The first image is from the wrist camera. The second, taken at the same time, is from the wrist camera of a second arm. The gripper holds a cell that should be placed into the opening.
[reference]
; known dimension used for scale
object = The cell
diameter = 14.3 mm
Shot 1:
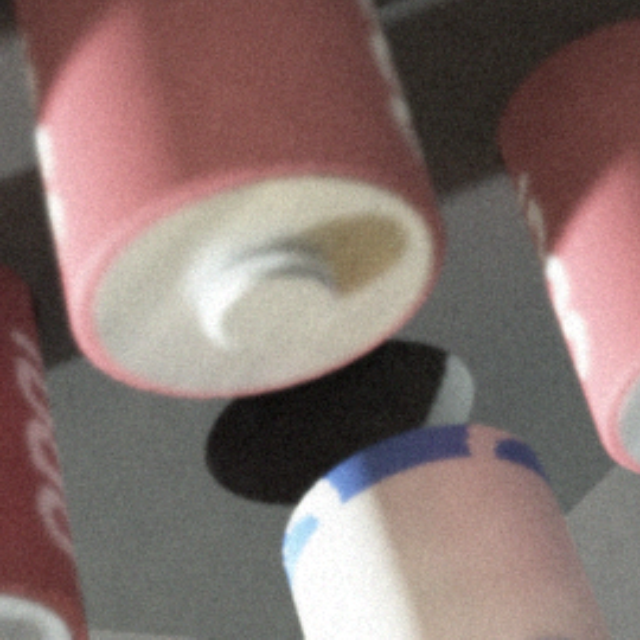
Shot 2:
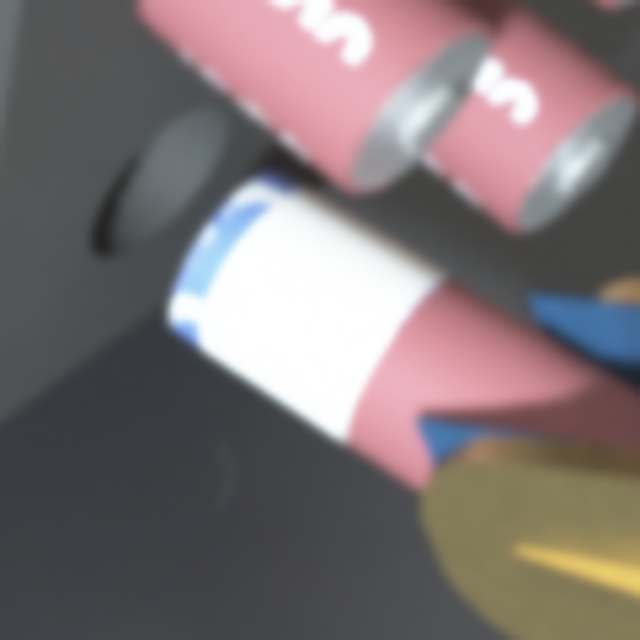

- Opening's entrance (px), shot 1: (342, 424)
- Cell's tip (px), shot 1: (416, 514)
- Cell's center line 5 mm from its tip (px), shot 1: (440, 581)
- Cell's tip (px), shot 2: (227, 250)
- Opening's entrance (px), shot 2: (159, 182)
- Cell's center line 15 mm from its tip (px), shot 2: (393, 356)
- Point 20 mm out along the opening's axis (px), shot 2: (354, 352)
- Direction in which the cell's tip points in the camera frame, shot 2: [-0.73, -0.49, 0.47]
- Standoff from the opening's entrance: 6.7 mm
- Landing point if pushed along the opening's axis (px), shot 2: (164, 195)
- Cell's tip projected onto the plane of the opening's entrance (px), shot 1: (389, 419)
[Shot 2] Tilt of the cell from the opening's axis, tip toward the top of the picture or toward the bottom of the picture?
Down
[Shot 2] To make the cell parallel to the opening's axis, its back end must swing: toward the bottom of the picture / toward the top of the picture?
Down
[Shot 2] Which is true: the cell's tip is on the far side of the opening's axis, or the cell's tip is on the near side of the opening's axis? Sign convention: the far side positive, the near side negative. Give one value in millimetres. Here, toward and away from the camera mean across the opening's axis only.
2.6
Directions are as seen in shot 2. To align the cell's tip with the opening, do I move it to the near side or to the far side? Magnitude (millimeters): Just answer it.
2.6 mm to the near side
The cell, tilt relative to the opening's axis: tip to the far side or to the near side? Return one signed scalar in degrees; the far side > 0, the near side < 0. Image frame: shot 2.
-1
